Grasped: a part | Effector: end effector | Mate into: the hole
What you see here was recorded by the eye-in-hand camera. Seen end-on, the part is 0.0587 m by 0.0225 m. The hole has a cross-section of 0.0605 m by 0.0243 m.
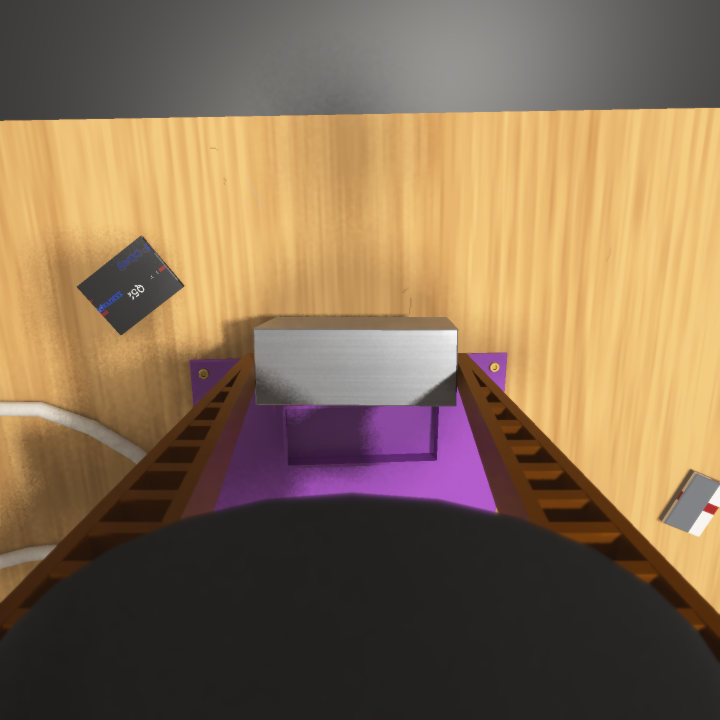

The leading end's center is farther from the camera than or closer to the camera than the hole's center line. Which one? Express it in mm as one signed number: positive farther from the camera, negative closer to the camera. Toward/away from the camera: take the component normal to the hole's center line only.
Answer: -41
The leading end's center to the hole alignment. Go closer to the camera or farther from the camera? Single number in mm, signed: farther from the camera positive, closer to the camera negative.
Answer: 41
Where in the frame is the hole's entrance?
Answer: [362, 435]
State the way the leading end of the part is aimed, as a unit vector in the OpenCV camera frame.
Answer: [0.05, -0.17, 0.98]
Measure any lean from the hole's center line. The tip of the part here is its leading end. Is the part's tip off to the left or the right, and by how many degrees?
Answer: The right, 5°
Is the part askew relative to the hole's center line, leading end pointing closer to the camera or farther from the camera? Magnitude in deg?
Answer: 9° farther
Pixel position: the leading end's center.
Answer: [361, 349]
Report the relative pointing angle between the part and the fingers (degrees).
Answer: 13
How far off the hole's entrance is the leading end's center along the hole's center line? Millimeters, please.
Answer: 19 mm
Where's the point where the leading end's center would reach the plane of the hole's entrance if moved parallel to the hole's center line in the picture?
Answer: [357, 335]
